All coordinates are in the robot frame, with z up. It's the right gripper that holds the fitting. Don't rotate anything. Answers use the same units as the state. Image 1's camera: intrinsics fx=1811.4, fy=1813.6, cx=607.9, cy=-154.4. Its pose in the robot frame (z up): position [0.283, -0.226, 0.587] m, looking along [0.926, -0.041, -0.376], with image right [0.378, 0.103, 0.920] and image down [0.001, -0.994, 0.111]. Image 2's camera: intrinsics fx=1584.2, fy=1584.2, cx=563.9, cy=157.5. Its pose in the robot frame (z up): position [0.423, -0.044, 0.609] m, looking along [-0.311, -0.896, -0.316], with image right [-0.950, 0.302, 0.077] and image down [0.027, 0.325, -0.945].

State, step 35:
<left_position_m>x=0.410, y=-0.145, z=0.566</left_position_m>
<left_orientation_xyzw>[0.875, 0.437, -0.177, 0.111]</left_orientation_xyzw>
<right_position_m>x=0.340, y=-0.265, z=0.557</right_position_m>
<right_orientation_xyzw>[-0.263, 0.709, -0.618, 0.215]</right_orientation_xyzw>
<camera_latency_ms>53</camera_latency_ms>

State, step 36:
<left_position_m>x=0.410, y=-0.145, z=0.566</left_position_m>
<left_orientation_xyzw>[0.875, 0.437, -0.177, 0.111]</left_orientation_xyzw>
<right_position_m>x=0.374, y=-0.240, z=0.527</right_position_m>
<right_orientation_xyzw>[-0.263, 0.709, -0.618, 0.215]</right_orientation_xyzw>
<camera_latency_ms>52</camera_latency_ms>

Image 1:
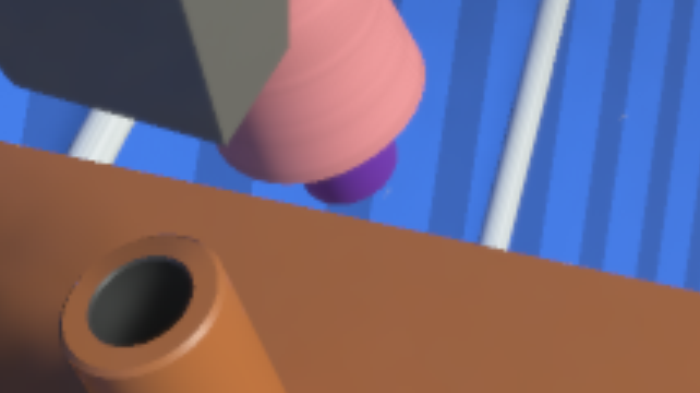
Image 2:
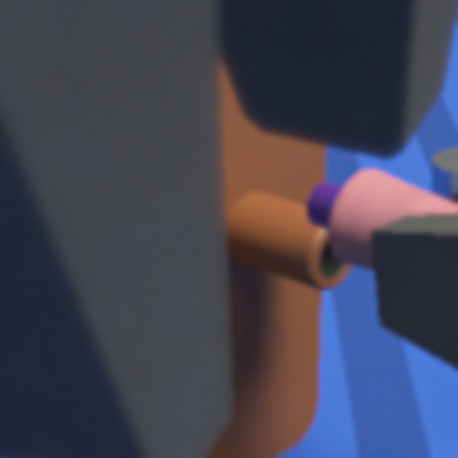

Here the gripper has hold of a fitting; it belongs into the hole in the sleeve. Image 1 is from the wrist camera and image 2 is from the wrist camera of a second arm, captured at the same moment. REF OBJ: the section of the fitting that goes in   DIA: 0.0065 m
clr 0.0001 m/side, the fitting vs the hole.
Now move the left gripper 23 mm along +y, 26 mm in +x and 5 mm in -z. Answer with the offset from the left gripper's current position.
x=0.026, y=0.023, z=-0.005
